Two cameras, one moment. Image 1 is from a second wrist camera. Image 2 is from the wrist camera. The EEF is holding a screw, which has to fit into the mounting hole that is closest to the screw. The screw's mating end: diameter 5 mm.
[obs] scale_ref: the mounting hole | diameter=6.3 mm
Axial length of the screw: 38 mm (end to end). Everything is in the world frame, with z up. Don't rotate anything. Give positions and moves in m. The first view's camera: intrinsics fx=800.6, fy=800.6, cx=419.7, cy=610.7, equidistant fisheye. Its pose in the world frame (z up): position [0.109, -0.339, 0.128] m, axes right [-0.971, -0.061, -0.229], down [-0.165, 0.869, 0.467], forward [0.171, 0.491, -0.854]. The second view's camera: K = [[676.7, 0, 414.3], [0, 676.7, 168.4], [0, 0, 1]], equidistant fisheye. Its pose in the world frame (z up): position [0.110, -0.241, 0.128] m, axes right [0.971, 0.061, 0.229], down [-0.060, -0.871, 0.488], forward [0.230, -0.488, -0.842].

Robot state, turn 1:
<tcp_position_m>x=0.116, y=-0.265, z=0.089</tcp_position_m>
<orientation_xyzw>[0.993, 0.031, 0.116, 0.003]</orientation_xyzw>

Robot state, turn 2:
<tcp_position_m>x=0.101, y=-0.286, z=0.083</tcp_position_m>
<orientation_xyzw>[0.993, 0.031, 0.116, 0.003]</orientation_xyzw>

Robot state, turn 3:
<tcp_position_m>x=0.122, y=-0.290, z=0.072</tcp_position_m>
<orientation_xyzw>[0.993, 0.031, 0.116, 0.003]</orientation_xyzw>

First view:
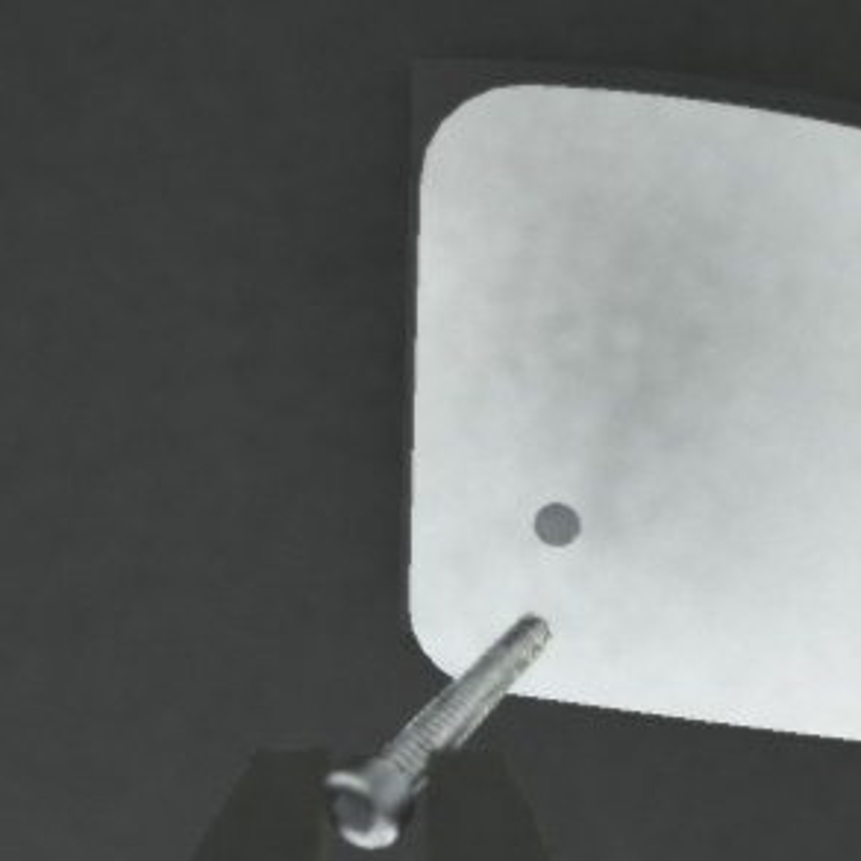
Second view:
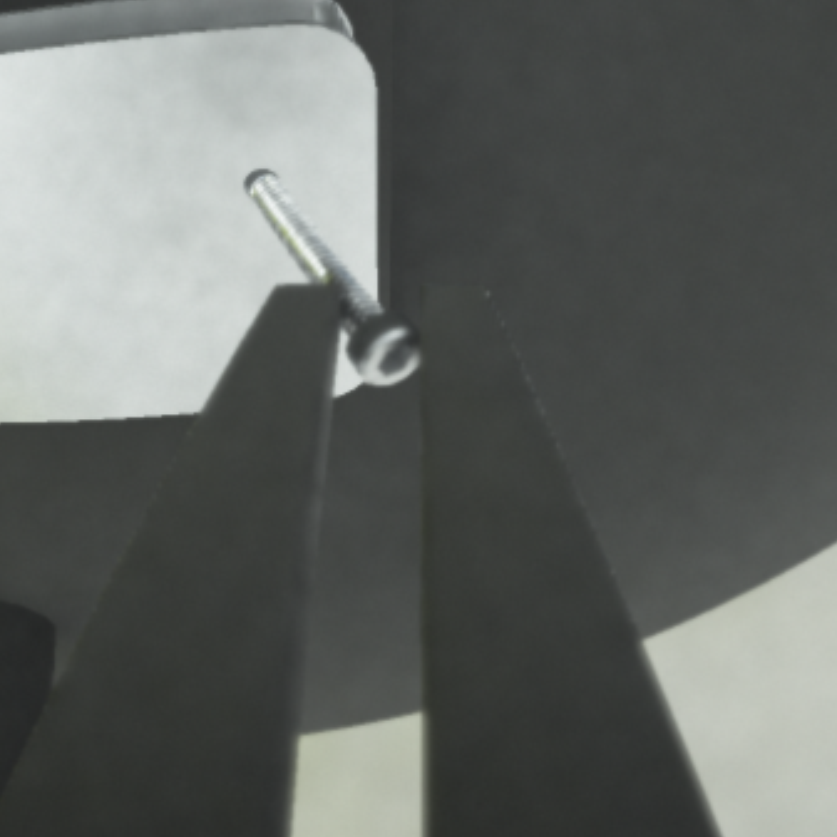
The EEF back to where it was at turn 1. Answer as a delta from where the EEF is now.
x=-0.006, y=0.025, z=0.017

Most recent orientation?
[0.993, 0.031, 0.116, 0.003]

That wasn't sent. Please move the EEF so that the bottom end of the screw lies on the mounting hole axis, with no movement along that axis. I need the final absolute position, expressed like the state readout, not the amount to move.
x=0.122, y=-0.298, z=0.072

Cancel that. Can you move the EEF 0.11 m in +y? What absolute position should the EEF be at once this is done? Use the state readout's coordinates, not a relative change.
x=0.122, y=-0.180, z=0.072
